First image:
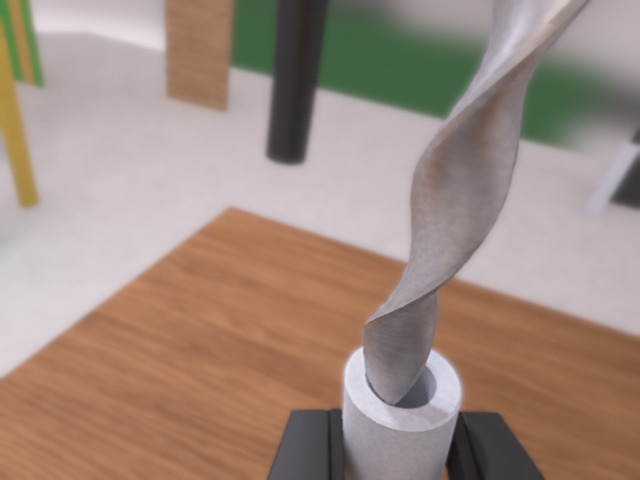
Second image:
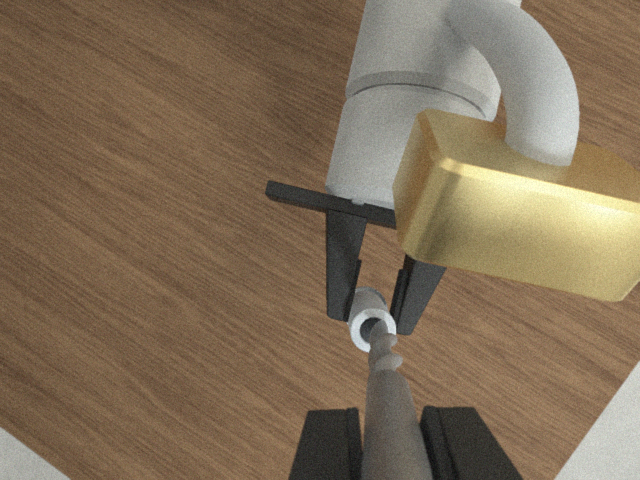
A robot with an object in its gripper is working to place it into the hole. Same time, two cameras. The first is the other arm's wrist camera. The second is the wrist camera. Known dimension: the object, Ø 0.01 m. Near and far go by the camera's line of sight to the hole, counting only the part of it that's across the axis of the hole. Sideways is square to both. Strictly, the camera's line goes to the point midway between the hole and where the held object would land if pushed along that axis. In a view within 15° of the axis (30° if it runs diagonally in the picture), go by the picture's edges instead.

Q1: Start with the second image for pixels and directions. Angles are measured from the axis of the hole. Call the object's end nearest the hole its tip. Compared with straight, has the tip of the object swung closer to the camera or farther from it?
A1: farther
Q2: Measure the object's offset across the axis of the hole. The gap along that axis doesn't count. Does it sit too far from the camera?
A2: Yes.
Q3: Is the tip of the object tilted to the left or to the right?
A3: The tip is tilted to the right.
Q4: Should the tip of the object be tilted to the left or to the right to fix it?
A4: The tip should be tilted to the left.
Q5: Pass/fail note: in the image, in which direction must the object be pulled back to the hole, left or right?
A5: Left
